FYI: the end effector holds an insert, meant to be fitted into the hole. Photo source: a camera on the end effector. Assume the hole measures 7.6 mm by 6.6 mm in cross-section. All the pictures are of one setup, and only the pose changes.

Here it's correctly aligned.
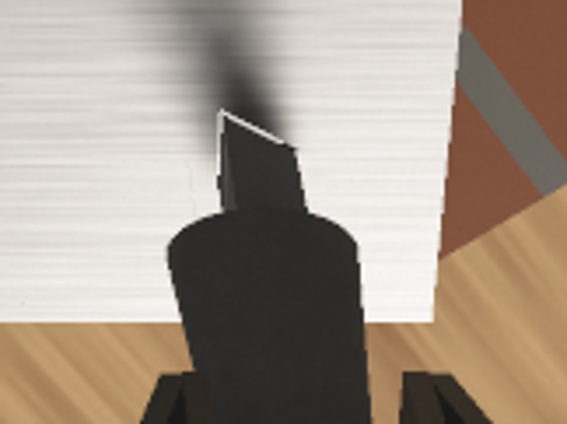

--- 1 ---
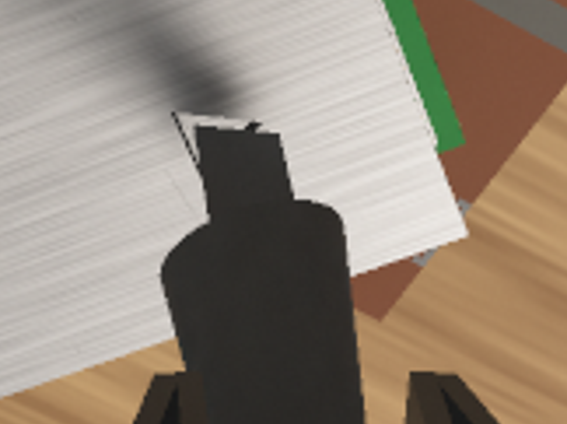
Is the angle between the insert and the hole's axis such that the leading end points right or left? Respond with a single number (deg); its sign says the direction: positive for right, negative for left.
-1

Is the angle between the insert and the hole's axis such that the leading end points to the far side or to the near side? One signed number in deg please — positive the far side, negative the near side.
0
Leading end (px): (231,149)

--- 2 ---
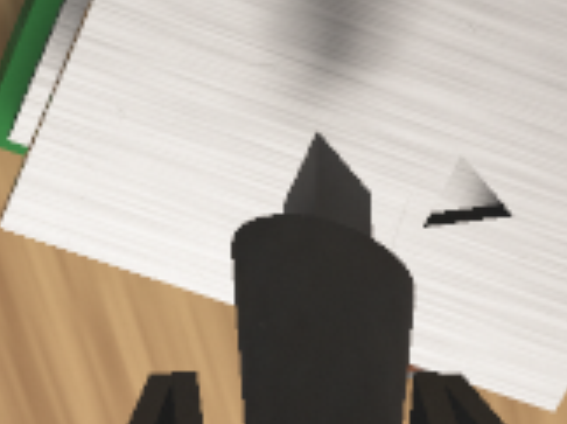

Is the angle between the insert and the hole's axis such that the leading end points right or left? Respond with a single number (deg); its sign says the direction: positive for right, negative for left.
4

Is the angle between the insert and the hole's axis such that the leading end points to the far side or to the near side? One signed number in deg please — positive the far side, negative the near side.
3
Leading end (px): (323,172)

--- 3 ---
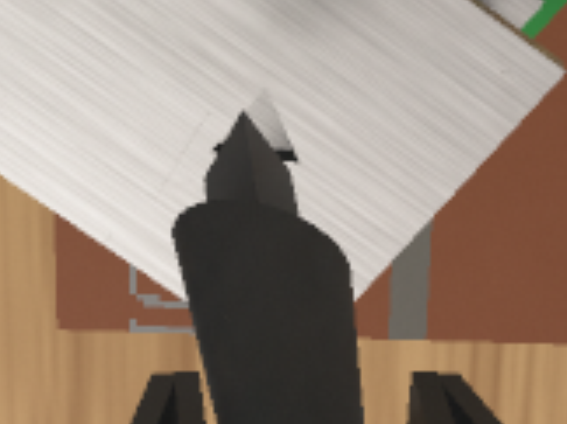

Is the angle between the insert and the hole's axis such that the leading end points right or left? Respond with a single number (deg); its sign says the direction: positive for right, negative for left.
-5

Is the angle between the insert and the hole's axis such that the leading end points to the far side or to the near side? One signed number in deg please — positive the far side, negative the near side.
-4
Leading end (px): (245,150)

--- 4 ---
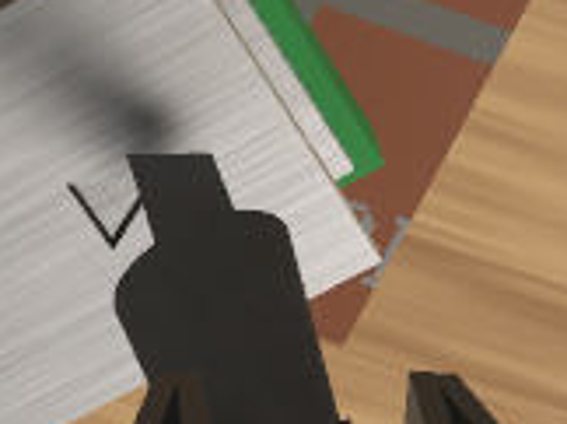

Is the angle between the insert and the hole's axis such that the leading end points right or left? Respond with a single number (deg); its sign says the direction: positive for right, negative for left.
-6

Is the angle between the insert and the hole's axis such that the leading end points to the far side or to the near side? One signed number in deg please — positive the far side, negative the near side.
2
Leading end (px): (166,174)

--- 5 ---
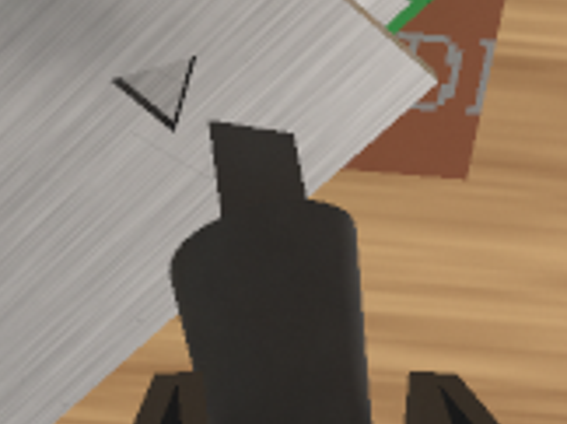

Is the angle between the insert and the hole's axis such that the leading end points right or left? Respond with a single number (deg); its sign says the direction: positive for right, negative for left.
0

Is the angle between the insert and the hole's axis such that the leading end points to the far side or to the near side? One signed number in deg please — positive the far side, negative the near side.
-1
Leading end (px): (245,146)

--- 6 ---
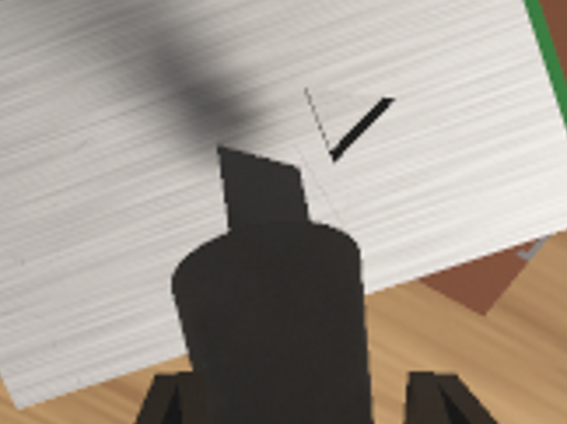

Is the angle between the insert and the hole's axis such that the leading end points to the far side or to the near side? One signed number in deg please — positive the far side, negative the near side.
2
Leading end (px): (249,175)

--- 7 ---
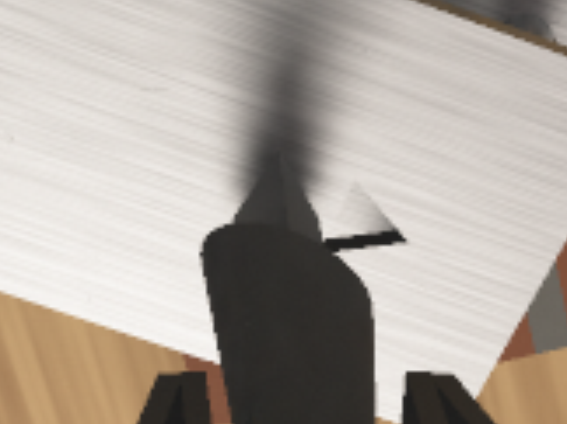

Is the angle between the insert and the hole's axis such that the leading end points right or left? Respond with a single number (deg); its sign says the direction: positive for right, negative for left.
1

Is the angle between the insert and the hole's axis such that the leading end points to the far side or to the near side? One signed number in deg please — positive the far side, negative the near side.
5
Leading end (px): (277,194)
